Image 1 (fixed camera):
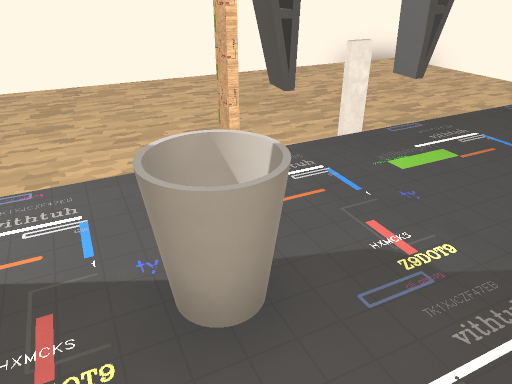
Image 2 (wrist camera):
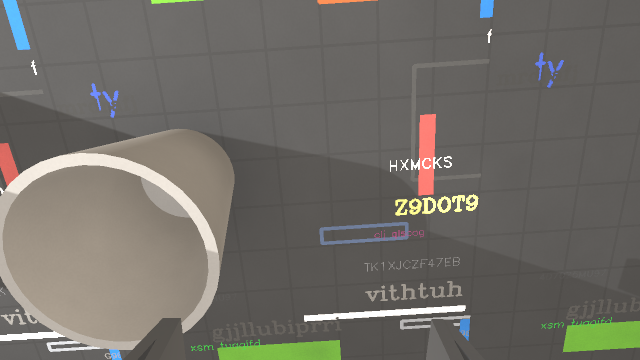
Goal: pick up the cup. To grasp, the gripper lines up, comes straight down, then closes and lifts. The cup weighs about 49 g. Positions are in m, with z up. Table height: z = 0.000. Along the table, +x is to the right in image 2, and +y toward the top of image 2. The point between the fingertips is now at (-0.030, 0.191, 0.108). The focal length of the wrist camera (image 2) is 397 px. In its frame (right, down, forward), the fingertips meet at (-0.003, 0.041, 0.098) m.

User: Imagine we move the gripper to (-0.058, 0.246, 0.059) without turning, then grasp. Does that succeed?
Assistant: No

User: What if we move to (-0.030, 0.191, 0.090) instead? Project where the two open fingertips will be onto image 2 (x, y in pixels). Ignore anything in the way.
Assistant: (203, 299) and (411, 300)

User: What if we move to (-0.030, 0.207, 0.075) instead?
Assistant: (210, 225) and (404, 227)

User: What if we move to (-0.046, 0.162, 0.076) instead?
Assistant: (177, 344) and (351, 344)

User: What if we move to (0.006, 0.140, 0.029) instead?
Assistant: (323, 309) and (449, 309)

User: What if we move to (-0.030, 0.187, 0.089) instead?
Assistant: (204, 308) and (409, 309)

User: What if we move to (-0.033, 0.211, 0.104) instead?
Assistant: (168, 264) and (421, 266)

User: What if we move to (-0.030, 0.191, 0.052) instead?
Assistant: (229, 236) and (387, 238)
